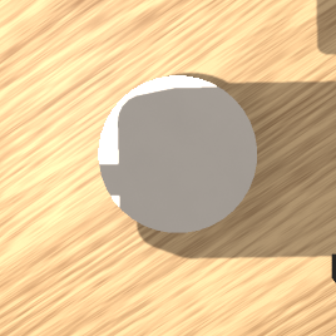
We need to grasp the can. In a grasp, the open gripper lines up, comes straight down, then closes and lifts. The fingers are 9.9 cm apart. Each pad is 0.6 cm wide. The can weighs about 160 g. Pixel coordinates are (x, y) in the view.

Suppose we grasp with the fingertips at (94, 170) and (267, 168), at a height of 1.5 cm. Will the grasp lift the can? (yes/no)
yes
